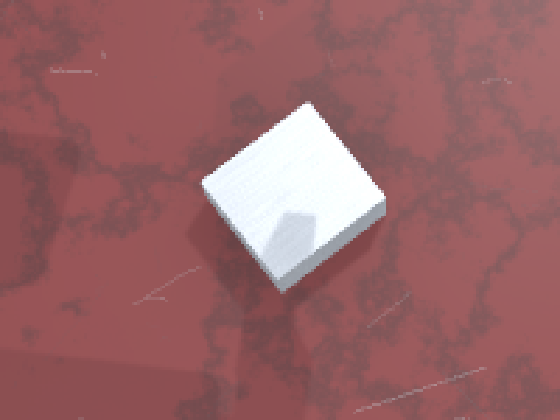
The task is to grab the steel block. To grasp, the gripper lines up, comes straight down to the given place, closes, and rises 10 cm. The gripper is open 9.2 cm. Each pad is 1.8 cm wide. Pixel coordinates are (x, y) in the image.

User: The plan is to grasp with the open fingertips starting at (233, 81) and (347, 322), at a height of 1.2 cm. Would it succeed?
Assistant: Yes
